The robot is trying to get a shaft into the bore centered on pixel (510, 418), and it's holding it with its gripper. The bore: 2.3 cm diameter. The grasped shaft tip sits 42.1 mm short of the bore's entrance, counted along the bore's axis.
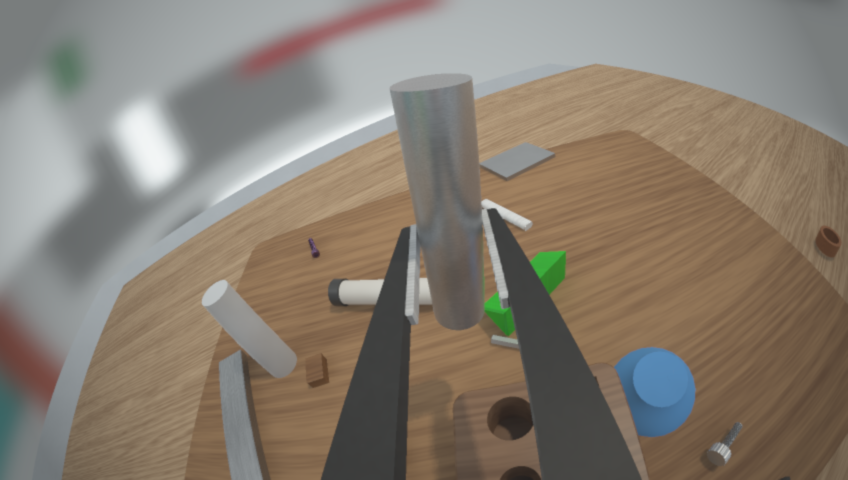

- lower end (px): [459, 309]
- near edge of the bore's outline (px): [516, 439]
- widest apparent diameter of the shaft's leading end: 51 px
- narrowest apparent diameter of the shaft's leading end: 39 px
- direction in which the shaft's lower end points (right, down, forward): [0.14, 0.77, 0.62]
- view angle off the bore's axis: 18°
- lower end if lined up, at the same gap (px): [505, 383]
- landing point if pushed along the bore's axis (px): [473, 355]
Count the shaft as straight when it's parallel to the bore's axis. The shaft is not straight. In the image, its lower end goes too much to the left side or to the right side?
left
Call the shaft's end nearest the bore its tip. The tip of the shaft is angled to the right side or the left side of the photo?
It is angled to the left side.
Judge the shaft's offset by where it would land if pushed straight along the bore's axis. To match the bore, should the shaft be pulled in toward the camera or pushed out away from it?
Pulled in
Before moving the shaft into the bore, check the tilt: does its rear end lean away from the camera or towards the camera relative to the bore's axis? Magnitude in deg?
1° towards
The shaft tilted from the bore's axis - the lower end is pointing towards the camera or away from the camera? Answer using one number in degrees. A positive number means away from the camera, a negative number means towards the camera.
+1
